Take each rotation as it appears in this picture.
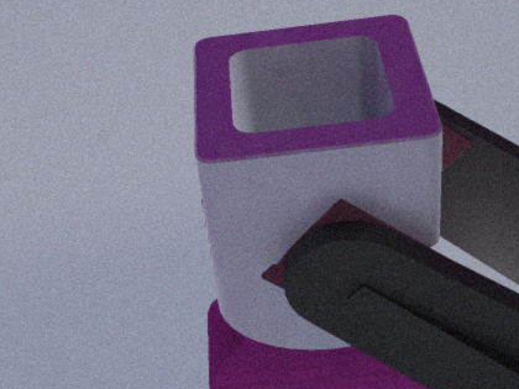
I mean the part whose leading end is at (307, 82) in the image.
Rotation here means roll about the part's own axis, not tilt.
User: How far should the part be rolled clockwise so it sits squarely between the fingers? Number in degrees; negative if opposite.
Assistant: 4
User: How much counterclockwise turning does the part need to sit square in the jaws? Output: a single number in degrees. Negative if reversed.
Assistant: -4
